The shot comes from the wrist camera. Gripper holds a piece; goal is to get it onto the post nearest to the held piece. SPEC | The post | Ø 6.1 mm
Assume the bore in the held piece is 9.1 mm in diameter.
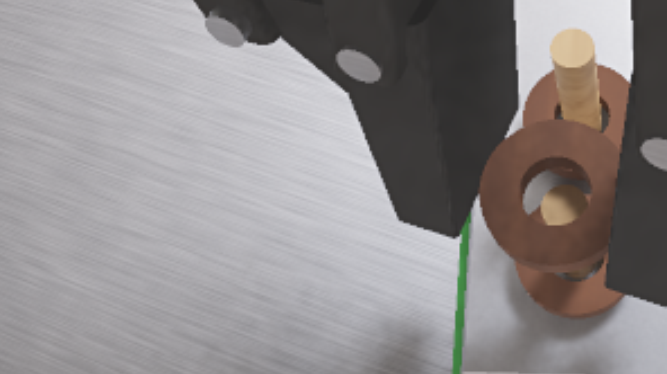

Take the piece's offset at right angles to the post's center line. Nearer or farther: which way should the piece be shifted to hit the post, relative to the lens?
Nearer
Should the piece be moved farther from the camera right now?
No
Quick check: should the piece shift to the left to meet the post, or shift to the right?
It should shift to the right.
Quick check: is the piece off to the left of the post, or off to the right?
It's off to the left.
